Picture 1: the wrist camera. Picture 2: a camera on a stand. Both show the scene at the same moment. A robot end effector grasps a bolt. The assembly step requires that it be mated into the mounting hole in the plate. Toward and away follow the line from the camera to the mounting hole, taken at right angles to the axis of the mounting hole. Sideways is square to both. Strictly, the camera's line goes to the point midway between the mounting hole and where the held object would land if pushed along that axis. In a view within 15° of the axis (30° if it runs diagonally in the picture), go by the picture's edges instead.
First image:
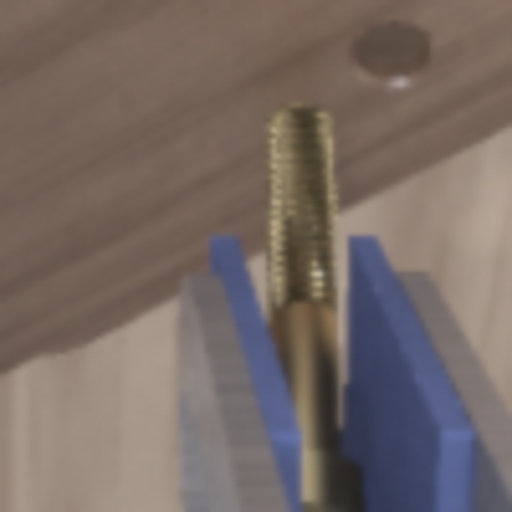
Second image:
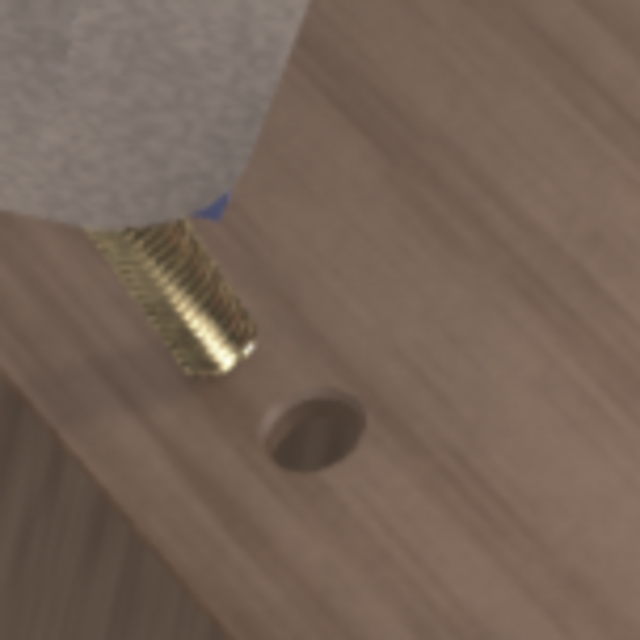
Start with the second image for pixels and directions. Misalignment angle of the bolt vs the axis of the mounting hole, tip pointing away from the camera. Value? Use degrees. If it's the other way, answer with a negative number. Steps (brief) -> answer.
Tip at (219, 346)
10 mm back along its center line: (158, 257)
If it were straight, that would be at (183, 255)
The difference has a component of 8.7 px away from the camera
At about 10.3 px/mm, that's 8.7 / 10.3 = 0.8 mm
Its back end leans asin(0.8 / 10) = 5° that way, so its tip points towards the camera
Final answer: -5

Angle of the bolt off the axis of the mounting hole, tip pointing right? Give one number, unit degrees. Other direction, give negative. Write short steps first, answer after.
Tip at (219, 346)
10 mm back along its center line: (158, 257)
If it were straight, that would be at (183, 255)
The difference has a component of 23.5 px left
At about 14.94 px/mm, that's 23.5 / 14.94 = 1.6 mm
Its back end leans asin(1.6 / 10) = 9° that way, so its tip points right
Final answer: 9

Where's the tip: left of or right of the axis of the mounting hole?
Left

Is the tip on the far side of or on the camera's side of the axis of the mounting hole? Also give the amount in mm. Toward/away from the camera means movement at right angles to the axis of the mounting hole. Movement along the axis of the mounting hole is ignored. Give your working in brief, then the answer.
The second image: tip at (219, 346), mounting hole at (311, 430)
The first image: tip at (299, 121), mounting hole at (392, 55)
Let g be the gap along the axis, d the offset away from the second image's camera, and s the offset to the right in the second image
s ≈ -3.8 mm
In the second image it looks 7.9 mm out along the axis: 0.67 g + 0.75 d + 0.01 s = 7.9
In the first image it looks -8.8 mm across the axis (right is positive): -0.97 d - 0.24 s = -8.8
Solving: g = 0.6 mm, d = 10.0 mm
Final answer: Far side, 10.0 mm

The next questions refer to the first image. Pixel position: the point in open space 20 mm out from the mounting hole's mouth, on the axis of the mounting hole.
(411, 223)

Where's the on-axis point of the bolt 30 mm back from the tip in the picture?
(304, 427)

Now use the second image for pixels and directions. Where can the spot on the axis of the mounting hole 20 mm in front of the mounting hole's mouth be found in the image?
(240, 244)

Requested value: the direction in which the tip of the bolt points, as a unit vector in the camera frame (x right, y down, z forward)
[0.24, 0.69, 0.69]

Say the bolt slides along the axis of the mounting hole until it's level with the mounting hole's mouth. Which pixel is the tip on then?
(221, 352)

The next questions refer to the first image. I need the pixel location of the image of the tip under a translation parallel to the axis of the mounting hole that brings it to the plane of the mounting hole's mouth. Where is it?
(298, 116)

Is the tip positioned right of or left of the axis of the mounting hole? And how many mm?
Left, 8.6 mm
